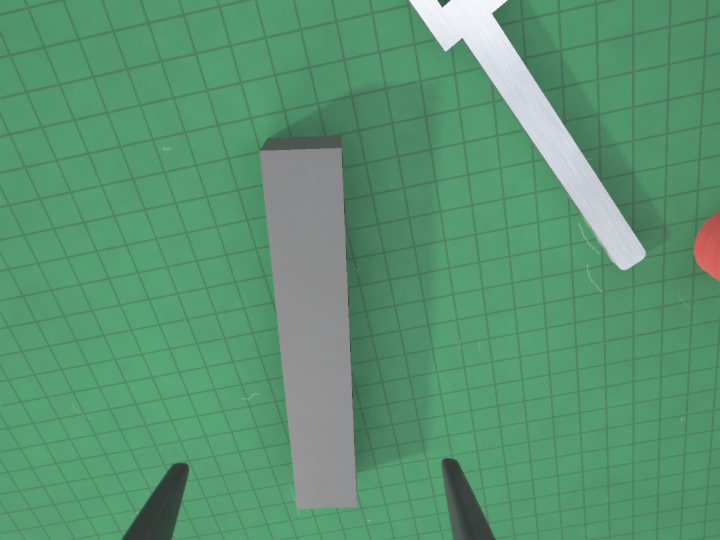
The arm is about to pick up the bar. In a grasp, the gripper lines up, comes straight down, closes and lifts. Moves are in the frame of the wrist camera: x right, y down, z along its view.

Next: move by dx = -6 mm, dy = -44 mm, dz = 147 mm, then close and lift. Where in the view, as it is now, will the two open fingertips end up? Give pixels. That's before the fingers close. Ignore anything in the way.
[262, 287] and [390, 286]

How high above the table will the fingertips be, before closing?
10 mm

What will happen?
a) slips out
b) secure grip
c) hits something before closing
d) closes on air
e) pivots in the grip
b

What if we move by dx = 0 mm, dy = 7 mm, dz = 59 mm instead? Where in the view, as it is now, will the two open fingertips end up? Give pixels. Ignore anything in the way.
[236, 430] and [418, 427]

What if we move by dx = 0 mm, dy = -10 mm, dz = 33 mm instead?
[219, 403] and [426, 399]

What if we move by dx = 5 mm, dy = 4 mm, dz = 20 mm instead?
[225, 456] and [447, 452]

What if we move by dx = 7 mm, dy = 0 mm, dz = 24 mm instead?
[235, 440] and [452, 436]

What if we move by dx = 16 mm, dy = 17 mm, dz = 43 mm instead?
[272, 472] and [468, 468]

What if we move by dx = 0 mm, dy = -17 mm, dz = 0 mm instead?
[189, 406] and [441, 402]
